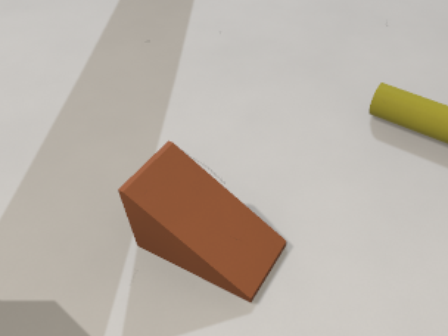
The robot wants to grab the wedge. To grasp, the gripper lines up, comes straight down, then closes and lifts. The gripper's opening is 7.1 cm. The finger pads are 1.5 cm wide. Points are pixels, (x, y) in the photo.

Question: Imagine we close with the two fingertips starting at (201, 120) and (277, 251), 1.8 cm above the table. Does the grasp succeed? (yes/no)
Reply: no
